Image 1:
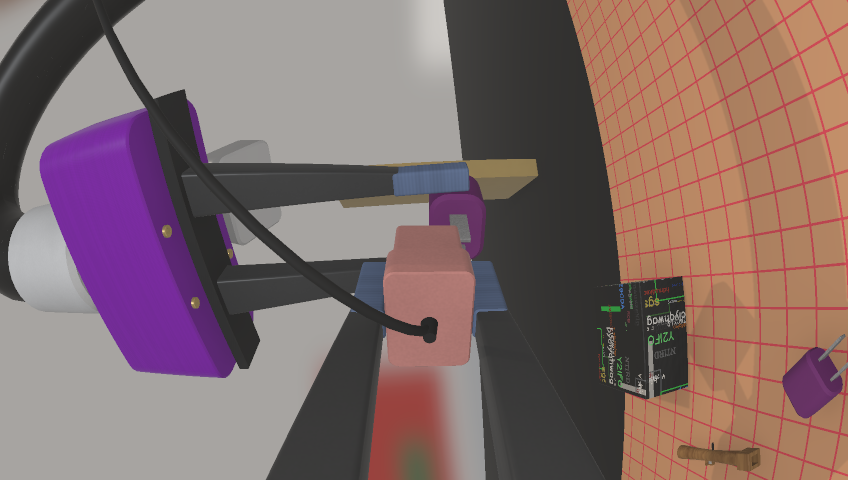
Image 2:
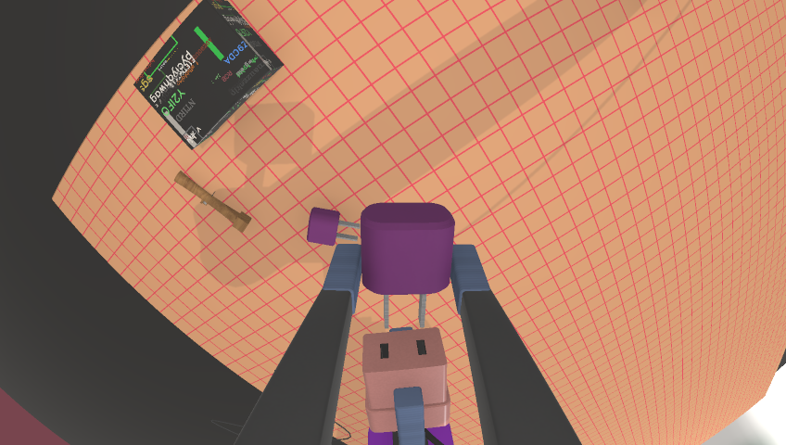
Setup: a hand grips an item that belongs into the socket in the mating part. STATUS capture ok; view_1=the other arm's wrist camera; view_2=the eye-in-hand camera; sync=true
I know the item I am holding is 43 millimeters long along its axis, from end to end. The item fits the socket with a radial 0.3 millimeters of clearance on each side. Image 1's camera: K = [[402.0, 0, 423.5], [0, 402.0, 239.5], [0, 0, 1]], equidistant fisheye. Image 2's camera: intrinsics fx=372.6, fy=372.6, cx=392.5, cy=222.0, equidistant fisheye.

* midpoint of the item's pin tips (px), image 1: x=460, y=257
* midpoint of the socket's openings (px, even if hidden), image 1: x=427, y=264
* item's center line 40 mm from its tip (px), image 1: x=454, y=207
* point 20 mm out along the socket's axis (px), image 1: x=426, y=239
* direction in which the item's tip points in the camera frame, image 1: [-0.01, 0.50, -0.87]
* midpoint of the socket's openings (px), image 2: x=402, y=349
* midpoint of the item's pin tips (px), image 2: x=403, y=323
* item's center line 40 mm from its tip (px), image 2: x=407, y=221
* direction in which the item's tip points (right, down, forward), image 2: [-0.01, 0.93, 0.37]
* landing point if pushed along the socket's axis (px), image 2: x=404, y=328
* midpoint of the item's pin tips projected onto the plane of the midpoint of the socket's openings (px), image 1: x=461, y=260
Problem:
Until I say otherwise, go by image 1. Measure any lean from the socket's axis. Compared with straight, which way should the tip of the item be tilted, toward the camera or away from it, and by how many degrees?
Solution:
Toward the camera, 5.0°
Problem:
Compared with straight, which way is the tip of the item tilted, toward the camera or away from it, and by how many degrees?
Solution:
Away from the camera, 5.0°
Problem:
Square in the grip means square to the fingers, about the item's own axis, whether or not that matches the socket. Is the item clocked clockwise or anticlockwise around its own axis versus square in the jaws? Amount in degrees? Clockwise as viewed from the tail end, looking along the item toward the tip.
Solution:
anticlockwise, 4.1°
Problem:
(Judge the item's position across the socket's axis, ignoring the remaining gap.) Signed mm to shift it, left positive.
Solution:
11.3 mm
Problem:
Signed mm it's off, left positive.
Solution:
-11.3 mm
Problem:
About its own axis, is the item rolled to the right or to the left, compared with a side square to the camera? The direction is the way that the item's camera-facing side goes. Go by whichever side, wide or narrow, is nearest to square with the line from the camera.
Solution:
right
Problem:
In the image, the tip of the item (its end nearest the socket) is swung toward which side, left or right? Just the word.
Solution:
left
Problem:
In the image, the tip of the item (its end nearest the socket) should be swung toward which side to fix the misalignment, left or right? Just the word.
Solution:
right
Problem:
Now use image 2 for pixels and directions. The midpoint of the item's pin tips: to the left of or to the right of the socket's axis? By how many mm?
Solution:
right, 1.0 mm
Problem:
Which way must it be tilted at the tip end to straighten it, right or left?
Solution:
right
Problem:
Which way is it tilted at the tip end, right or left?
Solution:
left
